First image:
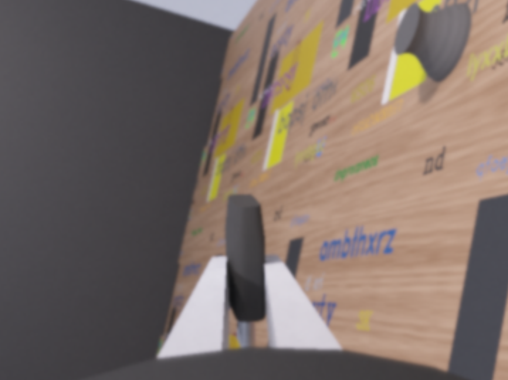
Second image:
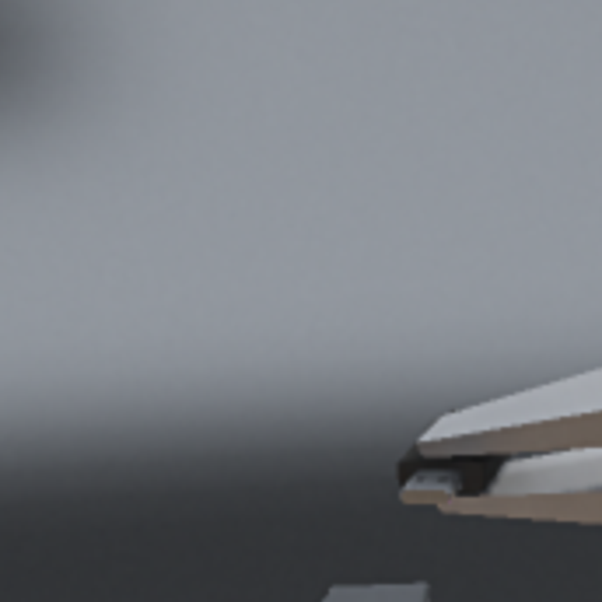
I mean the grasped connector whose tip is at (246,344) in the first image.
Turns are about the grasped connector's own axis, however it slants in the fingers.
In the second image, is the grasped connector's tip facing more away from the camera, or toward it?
Toward
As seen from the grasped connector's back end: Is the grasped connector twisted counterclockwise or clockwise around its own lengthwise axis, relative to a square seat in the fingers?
Counterclockwise
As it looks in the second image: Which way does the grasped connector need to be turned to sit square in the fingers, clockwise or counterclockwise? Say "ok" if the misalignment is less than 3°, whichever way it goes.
Counterclockwise
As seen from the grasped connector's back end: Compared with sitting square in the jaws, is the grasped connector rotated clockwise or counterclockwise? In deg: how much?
9° counterclockwise
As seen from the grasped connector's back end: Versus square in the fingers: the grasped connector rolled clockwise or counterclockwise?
Counterclockwise
